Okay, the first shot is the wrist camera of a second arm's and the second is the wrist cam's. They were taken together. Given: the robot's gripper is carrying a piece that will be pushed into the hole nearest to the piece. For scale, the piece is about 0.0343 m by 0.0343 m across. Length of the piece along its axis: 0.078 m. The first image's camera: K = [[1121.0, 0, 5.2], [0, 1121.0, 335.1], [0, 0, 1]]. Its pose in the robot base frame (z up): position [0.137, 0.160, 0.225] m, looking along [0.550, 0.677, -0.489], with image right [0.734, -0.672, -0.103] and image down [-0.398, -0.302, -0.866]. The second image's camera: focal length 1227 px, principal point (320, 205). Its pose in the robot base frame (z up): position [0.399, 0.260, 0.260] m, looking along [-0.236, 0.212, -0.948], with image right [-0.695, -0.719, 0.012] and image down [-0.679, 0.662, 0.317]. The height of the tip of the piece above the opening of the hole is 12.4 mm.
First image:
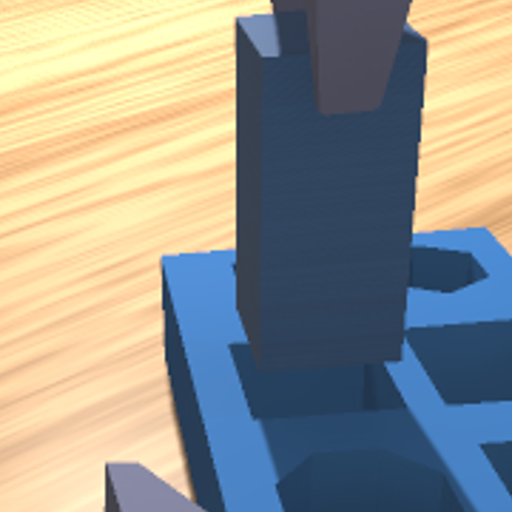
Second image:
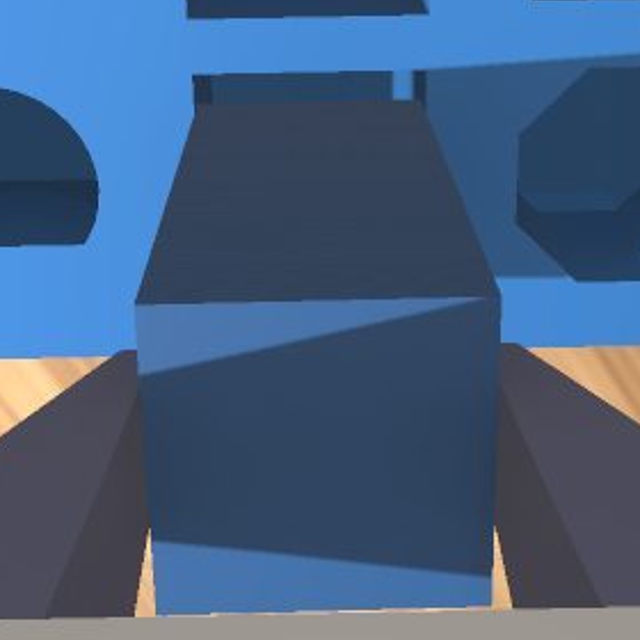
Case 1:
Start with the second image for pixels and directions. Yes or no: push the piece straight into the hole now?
Yes. It's lined up and straight, so push it straight in.
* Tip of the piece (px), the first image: (314, 332)
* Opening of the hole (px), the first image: (312, 373)
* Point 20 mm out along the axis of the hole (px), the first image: (315, 306)
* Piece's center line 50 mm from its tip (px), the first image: (321, 148)
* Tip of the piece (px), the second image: (311, 207)
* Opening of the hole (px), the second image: (311, 183)
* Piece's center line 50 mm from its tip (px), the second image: (316, 340)
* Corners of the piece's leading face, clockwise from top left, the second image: (197, 104), (420, 99), (418, 304), (207, 309)
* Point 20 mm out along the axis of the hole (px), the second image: (312, 223)
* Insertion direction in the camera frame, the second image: [-0.01, -0.32, 0.95]
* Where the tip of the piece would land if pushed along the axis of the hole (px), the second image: (310, 183)
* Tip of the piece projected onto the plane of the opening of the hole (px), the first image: (312, 373)
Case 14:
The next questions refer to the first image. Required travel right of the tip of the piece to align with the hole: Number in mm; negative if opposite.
0.0
